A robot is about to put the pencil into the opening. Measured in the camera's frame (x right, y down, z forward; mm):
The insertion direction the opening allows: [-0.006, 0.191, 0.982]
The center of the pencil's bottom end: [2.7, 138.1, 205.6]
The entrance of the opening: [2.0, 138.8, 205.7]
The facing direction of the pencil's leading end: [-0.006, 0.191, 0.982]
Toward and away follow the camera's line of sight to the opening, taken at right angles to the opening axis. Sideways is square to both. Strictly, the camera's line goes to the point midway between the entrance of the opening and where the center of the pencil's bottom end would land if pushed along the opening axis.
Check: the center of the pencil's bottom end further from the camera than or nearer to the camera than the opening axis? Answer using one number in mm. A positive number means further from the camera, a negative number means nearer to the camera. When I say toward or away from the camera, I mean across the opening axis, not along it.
-0.6
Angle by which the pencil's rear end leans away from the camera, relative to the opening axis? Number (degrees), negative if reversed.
0
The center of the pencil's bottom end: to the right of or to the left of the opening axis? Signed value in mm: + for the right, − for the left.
0.8
